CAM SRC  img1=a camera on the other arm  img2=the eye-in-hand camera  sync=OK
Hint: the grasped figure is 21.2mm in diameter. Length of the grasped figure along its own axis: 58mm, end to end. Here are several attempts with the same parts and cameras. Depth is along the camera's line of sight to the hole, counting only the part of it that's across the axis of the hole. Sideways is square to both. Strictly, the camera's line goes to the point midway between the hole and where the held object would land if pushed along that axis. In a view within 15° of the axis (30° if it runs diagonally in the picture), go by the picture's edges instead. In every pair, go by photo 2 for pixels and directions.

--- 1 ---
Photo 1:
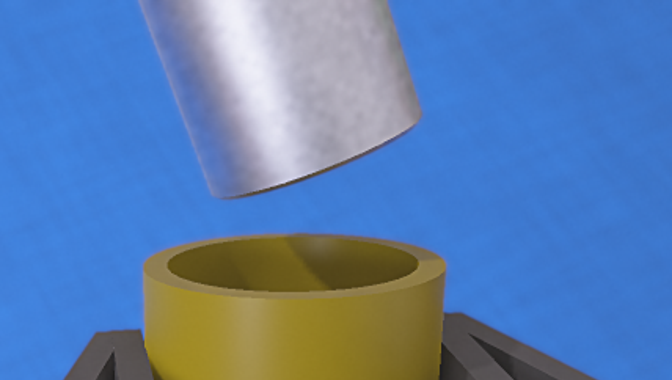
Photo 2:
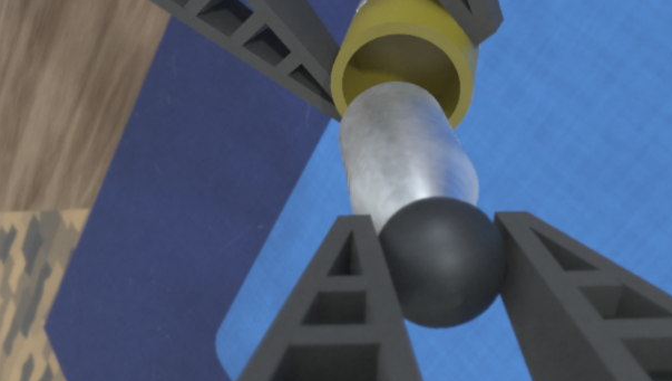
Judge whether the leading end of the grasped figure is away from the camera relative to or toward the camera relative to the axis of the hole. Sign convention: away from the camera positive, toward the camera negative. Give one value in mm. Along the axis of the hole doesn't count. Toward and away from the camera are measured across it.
+4
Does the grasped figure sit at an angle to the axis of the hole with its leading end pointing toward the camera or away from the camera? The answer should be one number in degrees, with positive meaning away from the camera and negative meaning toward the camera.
+15
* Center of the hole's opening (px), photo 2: (399, 89)
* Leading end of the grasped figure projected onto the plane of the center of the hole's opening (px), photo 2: (398, 107)

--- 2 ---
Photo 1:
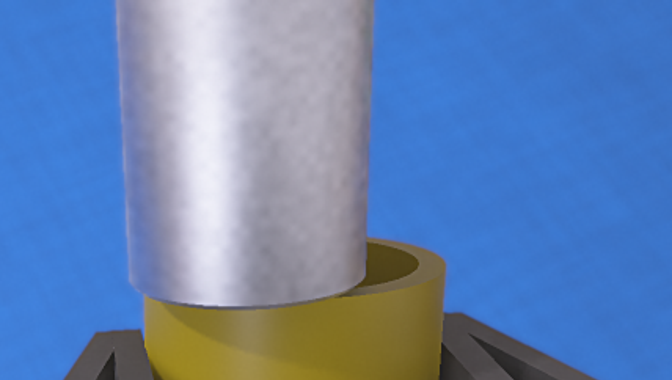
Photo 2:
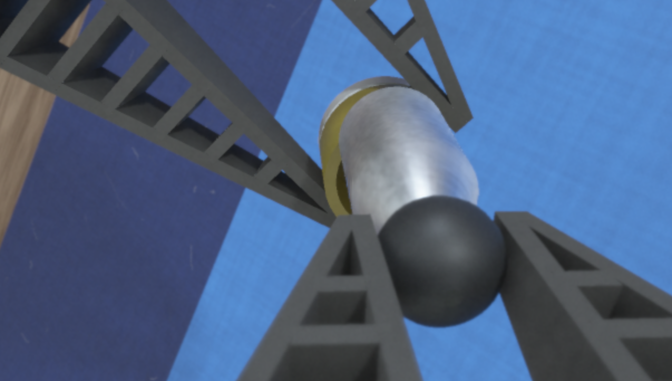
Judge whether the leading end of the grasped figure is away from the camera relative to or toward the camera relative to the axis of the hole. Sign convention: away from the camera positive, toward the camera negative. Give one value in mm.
-9
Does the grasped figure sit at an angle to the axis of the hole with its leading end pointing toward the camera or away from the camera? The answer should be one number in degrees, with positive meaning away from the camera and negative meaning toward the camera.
+1
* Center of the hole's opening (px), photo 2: (393, 179)
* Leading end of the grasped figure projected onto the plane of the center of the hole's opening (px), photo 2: (391, 137)
